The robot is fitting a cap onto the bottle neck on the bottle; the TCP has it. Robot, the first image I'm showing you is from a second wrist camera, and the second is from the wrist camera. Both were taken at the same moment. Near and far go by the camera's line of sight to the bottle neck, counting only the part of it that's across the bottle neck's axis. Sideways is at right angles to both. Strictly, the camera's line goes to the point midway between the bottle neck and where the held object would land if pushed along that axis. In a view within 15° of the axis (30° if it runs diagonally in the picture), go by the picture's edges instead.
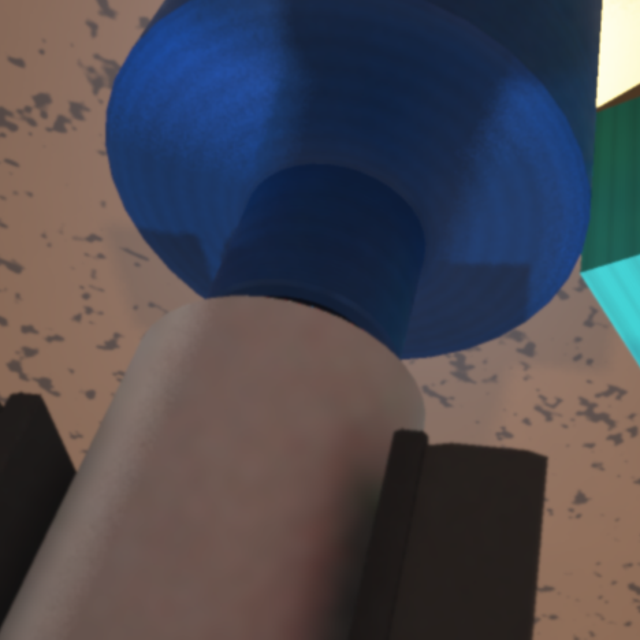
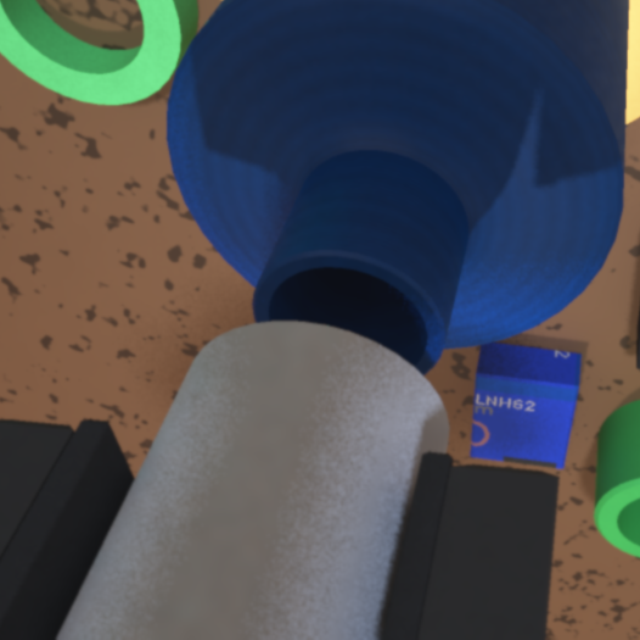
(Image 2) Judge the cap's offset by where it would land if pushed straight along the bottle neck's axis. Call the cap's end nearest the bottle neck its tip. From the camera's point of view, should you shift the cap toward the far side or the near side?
The near side
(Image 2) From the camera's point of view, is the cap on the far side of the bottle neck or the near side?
The far side
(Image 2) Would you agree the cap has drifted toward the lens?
No
